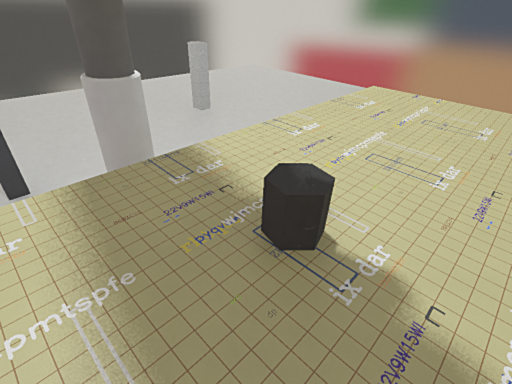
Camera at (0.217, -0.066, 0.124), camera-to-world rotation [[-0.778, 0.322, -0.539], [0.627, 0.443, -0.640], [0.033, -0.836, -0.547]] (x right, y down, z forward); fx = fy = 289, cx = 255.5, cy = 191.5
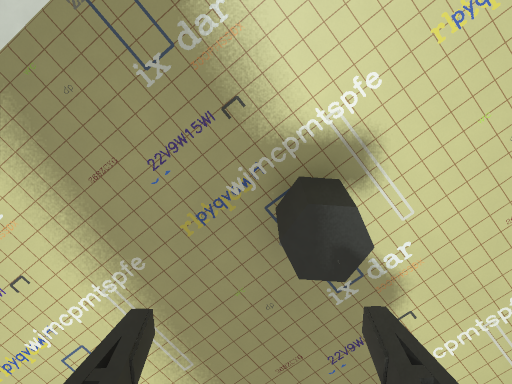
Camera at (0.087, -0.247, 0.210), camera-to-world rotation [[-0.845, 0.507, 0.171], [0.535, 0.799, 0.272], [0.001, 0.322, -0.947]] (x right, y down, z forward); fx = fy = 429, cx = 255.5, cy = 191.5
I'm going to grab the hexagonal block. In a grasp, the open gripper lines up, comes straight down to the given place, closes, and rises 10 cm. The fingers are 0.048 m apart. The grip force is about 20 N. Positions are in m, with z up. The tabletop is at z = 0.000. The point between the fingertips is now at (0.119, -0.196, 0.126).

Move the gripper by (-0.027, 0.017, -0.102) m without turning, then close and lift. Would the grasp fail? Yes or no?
Yes

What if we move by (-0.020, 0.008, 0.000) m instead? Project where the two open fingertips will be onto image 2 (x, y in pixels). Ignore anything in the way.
(244, 306) and (456, 303)
